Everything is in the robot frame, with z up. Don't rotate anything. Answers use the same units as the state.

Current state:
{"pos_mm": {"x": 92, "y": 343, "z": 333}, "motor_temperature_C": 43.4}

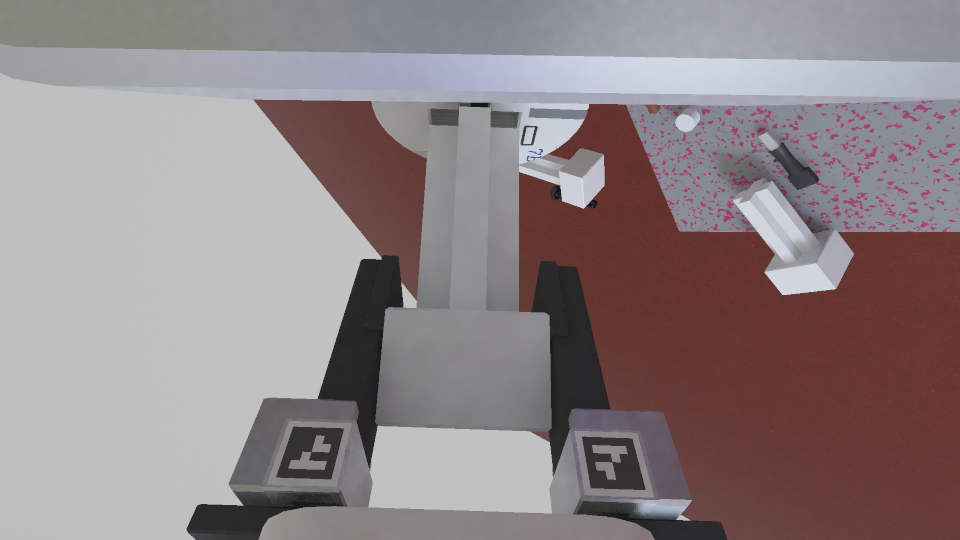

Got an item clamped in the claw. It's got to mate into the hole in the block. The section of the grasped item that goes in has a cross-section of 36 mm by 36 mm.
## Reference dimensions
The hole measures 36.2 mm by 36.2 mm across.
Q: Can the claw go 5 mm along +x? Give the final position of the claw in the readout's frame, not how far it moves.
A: {"x": 97, "y": 343, "z": 333}
